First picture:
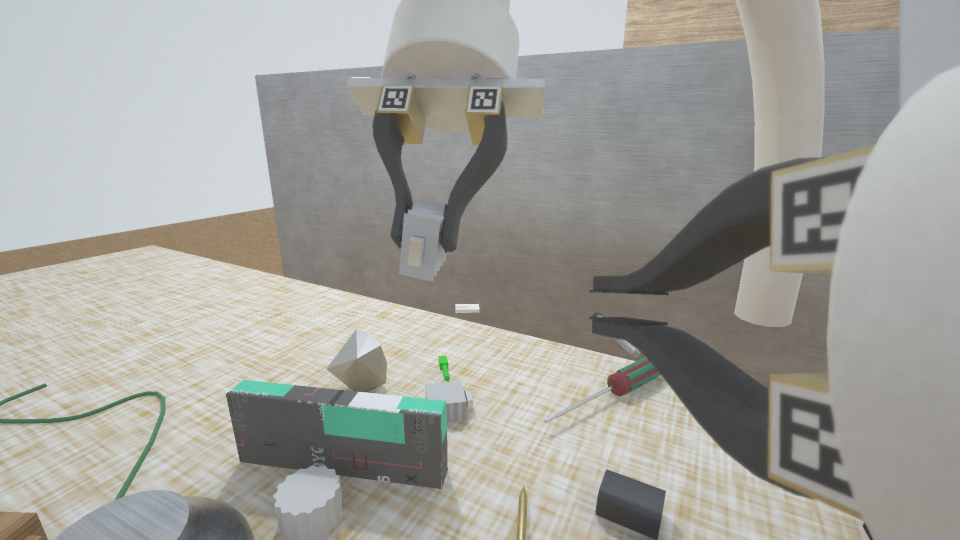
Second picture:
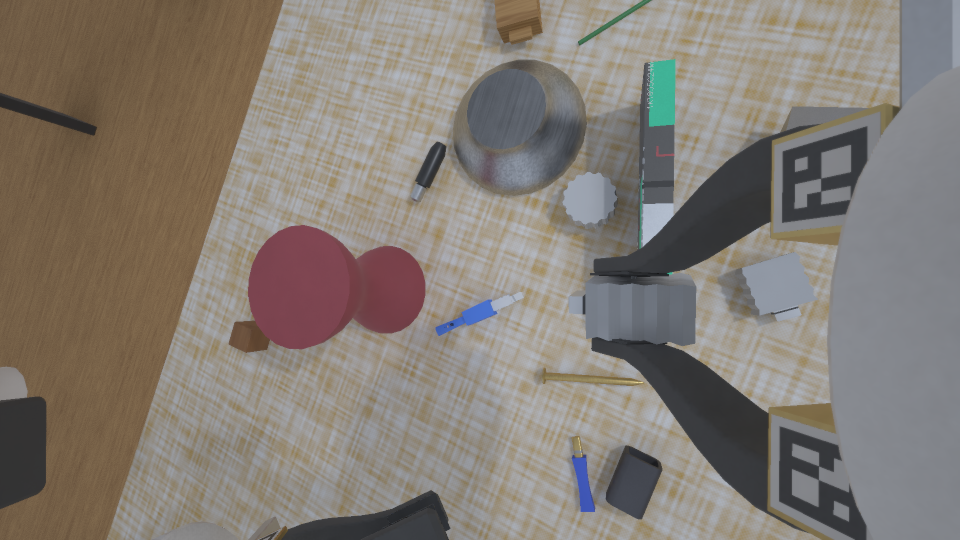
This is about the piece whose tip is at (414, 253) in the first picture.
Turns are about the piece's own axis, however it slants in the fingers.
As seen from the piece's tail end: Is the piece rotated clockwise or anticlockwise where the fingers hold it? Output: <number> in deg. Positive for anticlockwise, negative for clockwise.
8.8
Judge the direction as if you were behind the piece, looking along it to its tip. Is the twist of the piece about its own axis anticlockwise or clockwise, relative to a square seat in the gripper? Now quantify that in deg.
Anticlockwise, 8.8°
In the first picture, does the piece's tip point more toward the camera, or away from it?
Toward
